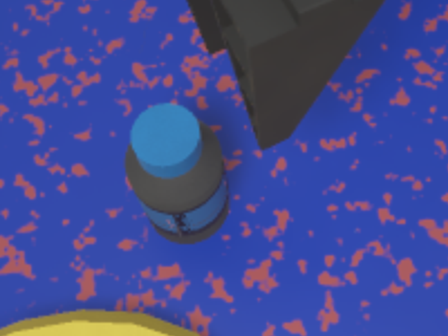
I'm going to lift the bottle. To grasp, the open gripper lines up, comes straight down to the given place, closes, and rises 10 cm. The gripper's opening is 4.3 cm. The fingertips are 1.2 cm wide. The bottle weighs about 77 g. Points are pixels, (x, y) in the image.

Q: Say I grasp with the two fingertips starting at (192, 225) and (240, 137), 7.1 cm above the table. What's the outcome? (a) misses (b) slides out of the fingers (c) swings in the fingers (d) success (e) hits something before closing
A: a
